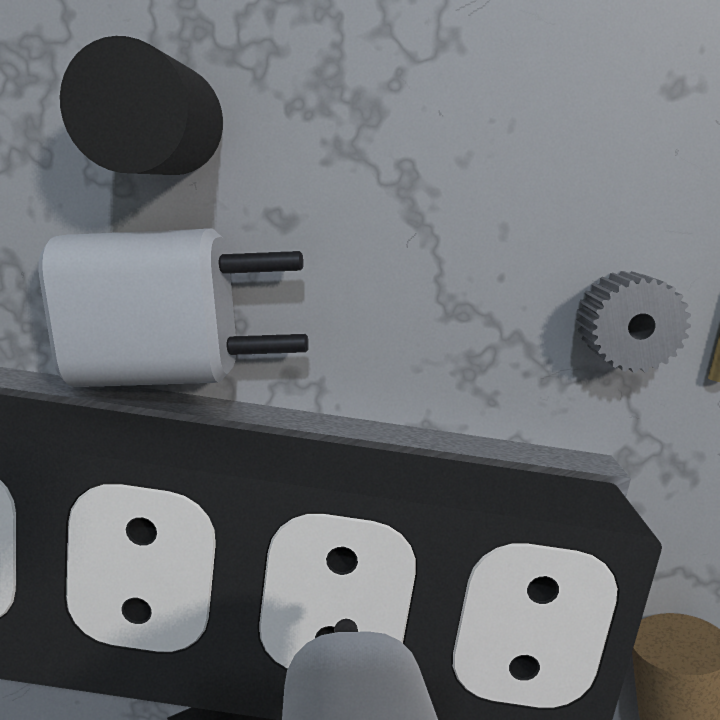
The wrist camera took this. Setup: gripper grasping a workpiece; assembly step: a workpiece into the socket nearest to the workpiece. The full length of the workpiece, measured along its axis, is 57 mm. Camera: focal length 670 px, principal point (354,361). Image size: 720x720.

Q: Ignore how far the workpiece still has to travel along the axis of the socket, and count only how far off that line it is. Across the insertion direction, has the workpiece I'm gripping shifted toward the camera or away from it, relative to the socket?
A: It has shifted away from the camera.

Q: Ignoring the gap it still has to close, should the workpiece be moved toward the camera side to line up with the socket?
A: Yes

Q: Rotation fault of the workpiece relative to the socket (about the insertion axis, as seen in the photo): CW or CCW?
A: CCW

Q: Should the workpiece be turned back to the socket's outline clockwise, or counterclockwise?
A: clockwise

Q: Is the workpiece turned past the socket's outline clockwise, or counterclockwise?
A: counterclockwise

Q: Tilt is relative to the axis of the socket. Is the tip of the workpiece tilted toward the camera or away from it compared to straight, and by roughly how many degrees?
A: Away from the camera, 15°

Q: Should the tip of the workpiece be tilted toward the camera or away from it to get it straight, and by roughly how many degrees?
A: Toward the camera, 15°

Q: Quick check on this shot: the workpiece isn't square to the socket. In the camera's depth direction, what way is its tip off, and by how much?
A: Away from the camera, 15°

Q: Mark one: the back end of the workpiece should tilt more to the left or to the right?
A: left

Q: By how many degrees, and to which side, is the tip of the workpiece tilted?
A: 5° to the left

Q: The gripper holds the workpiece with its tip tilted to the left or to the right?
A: The tip is tilted to the left.

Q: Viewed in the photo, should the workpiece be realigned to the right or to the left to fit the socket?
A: Left

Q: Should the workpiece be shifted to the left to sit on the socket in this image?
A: Yes
